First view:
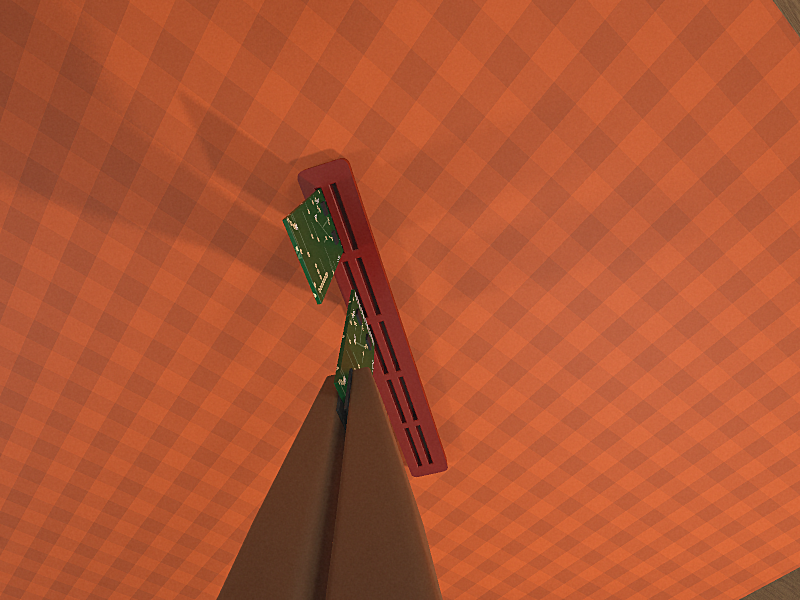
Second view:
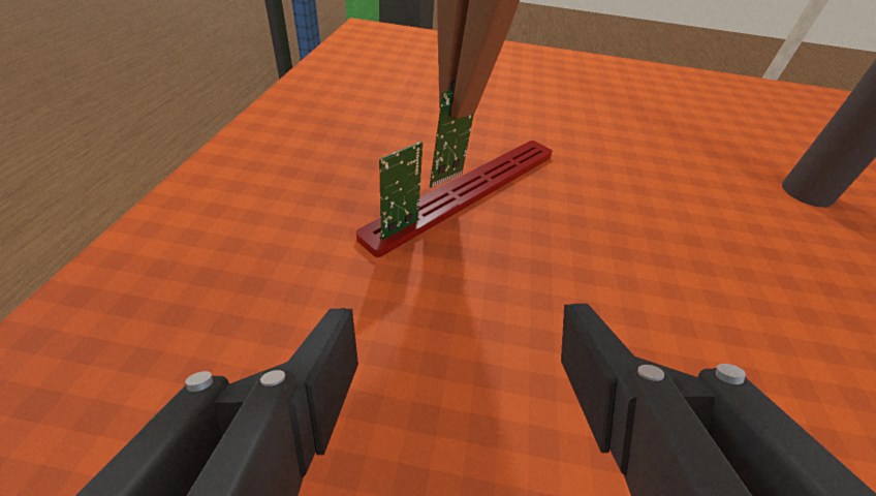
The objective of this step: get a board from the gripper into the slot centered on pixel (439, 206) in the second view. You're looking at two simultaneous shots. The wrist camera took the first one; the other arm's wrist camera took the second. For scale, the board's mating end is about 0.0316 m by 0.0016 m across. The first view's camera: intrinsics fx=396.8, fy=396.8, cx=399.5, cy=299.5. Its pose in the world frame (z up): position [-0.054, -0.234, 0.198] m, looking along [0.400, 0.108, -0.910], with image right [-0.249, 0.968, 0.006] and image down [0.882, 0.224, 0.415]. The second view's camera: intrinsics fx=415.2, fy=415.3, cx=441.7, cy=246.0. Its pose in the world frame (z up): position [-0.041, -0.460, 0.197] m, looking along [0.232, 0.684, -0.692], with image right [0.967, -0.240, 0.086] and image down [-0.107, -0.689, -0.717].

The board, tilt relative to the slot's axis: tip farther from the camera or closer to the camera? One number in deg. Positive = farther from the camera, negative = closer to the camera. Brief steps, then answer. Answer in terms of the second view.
Tip at [446, 181]
30 mm back along its center line: [452, 142]
If it were straight, that would be at [450, 143]
The difference has a component of 1.2 px farther from the camera
At about 0.78 px/mm, that's 1.2 / 0.78 = 1.5 mm
Its back end leans asin(1.5 / 30) = 3° that way, so its tip points closer to the camera
=> -3

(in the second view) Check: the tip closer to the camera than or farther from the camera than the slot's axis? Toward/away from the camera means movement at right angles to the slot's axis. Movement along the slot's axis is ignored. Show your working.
The second view: tip at [446, 181], slot at [439, 206]
The first view: tip at [363, 317], slot at [355, 291]
Let g be the gap along the axis, d the offset away from the second view's camera, and s the offset to the right in the second view
s ≈ 2.7 mm
In the second view it looks 18.3 mm out along the axis: 0.78 g + 0.62 d = 18.3
In the first view it looks 6.7 mm across the axis (right is positive): 0.96 d - 0.29 s = 6.7
Solving: g = 17.3 mm, d = 7.8 mm
=> Farther

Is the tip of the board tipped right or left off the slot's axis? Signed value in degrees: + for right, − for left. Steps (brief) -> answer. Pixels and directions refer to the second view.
Tip at [446, 181]
30 mm back along its center line: [452, 142]
If it were straight, that would be at [450, 143]
The difference has a component of 2.2 px right
At about 1.52 px/mm, that's 2.2 / 1.52 = 1.4 mm
Its back end leans asin(1.4 / 30) = 3° that way, so its tip points left
=> -3

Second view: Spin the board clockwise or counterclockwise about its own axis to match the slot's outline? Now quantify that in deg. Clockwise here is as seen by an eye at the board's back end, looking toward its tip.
1° counterclockwise
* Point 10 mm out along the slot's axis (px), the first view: [353, 299]
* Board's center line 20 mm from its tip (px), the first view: [360, 340]
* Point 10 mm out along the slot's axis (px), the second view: [440, 195]
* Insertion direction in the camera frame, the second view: [-0.09, 0.72, 0.69]
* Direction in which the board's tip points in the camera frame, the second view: [-0.14, 0.75, 0.65]
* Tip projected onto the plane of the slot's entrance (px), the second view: [443, 200]
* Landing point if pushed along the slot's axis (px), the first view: [366, 302]

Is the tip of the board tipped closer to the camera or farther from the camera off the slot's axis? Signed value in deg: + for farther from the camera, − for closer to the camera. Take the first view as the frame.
-4

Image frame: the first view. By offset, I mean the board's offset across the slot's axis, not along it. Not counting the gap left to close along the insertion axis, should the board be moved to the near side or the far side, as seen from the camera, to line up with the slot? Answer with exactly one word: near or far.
near

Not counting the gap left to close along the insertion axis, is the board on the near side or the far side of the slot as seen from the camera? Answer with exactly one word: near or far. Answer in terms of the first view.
far
